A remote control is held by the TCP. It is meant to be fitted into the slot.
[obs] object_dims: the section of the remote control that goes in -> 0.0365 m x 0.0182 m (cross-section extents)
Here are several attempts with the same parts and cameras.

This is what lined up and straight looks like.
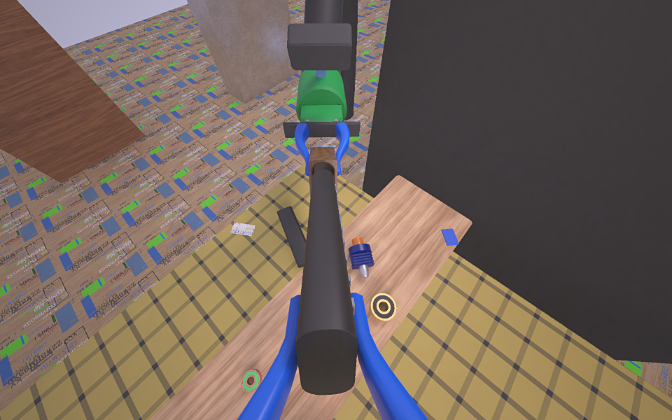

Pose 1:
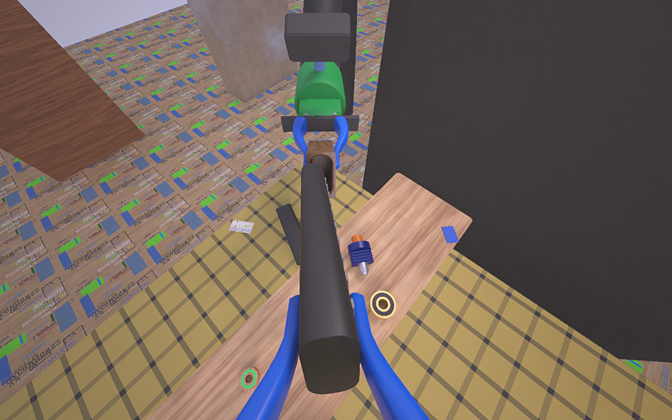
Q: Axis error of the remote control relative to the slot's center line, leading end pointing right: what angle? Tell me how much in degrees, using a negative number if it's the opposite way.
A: -4
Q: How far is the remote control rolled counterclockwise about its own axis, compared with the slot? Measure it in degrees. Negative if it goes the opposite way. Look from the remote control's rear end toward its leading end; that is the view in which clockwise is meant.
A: 3
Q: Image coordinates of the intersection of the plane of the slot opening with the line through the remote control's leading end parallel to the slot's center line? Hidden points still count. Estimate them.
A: [313, 177]
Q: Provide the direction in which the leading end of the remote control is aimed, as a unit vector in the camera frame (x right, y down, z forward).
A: [-0.11, -0.51, 0.85]

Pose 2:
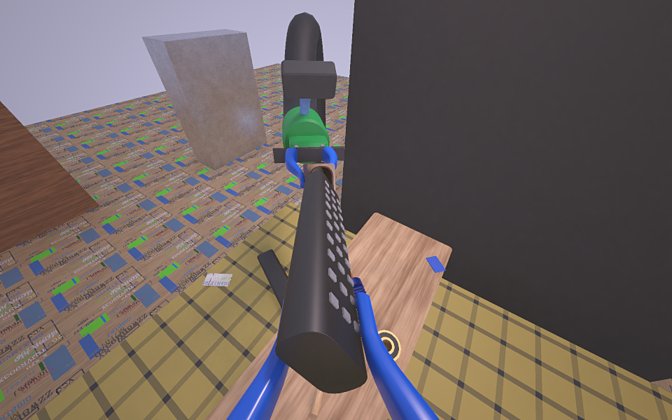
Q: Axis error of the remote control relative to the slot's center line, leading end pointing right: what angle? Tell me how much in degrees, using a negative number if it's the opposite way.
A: 8
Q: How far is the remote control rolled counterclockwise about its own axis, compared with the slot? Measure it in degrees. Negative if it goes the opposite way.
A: 29
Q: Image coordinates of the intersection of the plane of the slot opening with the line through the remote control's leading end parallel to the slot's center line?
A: [319, 188]
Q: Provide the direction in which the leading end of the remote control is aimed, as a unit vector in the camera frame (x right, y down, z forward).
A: [-0.04, -0.47, 0.88]

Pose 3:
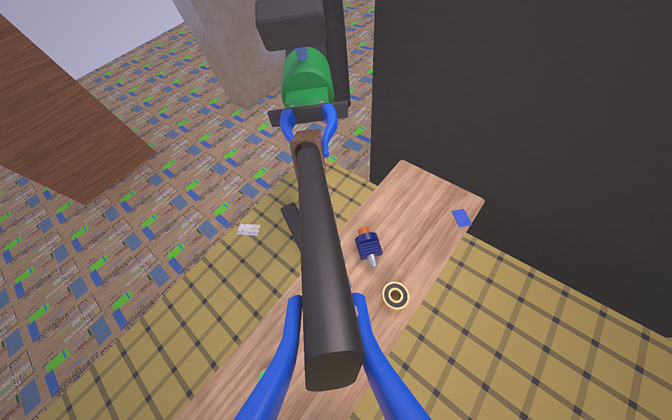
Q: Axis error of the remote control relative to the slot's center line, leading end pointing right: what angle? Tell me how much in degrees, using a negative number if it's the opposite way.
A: -8
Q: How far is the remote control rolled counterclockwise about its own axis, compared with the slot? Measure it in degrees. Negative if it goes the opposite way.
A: -9
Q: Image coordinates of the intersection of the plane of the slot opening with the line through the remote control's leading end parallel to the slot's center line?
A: [310, 163]
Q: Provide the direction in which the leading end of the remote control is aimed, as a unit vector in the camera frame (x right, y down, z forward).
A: [-0.14, -0.62, 0.78]

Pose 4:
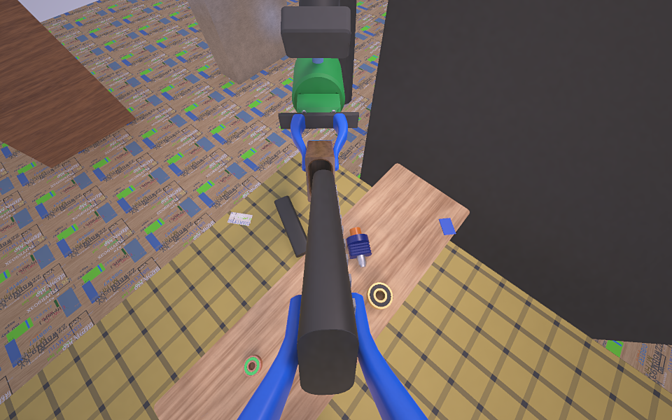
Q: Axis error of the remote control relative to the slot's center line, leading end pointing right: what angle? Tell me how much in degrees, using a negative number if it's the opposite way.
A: 1
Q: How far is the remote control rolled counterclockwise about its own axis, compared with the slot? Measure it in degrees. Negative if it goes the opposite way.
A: -2
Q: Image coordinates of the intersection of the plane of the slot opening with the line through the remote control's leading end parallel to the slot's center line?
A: [323, 184]
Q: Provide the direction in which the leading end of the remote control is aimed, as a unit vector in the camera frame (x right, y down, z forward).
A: [-0.04, -0.47, 0.88]
